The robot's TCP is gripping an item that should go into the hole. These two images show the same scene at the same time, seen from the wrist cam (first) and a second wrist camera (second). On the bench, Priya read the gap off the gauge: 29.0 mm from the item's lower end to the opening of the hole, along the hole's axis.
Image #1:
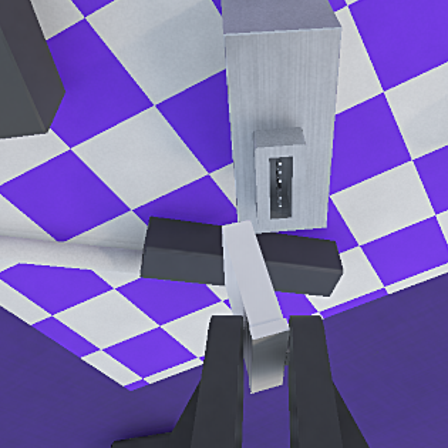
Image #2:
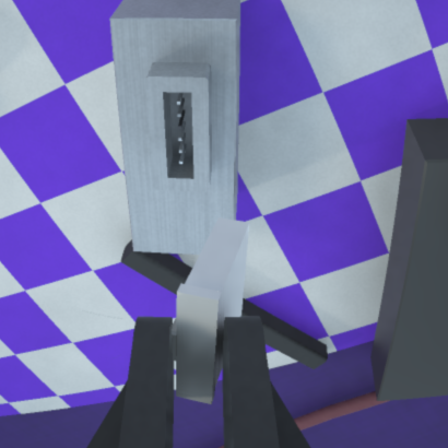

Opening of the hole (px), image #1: [281, 189]
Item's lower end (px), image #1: [236, 253]
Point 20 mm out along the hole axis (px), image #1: [291, 247]
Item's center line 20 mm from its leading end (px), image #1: [264, 348]
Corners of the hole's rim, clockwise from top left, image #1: [269, 158], [292, 156], [291, 217], [270, 219]
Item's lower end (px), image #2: [230, 268]
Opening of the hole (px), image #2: [178, 137]
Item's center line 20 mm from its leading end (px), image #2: [200, 340]
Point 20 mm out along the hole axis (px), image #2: [166, 192]
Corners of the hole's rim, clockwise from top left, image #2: [162, 91], [191, 92], [194, 179], [167, 178]
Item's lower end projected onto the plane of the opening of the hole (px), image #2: [236, 177]
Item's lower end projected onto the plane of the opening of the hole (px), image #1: [231, 163]
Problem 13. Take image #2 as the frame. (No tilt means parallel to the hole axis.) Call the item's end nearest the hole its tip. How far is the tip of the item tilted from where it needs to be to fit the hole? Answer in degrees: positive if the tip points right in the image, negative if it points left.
+12°
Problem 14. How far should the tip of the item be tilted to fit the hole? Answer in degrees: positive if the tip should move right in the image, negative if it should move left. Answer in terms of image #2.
-12°
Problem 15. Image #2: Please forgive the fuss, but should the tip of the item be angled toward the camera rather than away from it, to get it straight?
Yes
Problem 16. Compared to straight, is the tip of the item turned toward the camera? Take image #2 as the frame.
No
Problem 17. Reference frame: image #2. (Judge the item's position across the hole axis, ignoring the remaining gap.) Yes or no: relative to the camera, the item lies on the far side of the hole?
Yes
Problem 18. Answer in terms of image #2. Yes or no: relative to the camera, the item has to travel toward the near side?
Yes
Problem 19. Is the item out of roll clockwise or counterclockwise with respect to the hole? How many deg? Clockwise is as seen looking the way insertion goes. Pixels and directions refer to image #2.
Clockwise, 1°
